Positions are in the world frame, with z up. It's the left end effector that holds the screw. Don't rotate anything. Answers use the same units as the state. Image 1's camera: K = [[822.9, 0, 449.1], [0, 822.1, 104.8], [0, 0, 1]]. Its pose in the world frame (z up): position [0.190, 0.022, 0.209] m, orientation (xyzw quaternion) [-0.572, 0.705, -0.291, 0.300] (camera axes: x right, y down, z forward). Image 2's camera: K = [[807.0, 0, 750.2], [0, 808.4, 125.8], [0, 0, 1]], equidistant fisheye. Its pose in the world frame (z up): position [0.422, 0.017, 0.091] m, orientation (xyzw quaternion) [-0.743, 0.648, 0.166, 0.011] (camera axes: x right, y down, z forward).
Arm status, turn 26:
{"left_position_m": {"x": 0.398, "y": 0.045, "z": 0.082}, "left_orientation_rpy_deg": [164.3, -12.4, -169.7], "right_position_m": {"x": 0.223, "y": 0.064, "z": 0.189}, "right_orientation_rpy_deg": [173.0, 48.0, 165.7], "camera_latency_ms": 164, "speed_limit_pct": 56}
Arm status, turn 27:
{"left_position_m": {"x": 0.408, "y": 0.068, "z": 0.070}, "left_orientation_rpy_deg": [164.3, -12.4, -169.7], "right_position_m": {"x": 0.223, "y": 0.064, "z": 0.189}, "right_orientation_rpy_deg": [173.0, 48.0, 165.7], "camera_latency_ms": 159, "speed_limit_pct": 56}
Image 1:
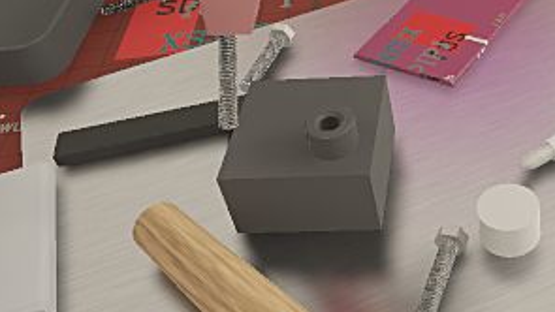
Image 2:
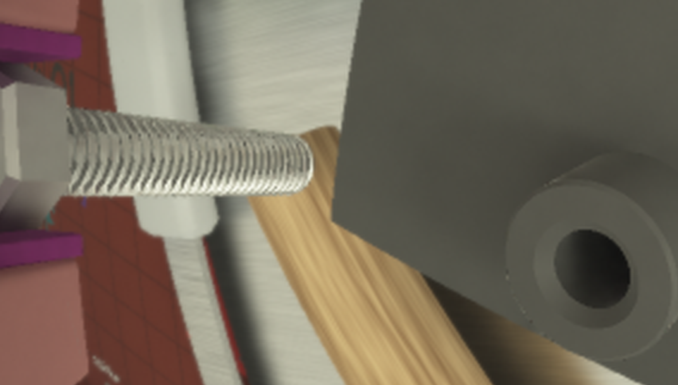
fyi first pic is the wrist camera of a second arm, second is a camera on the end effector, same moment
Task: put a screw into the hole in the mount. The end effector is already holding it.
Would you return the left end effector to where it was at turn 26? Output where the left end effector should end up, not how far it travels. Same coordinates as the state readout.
{"x": 0.398, "y": 0.045, "z": 0.082}
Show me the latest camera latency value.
159 ms
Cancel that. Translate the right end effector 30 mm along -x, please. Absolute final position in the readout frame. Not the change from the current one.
{"x": 0.193, "y": 0.064, "z": 0.189}
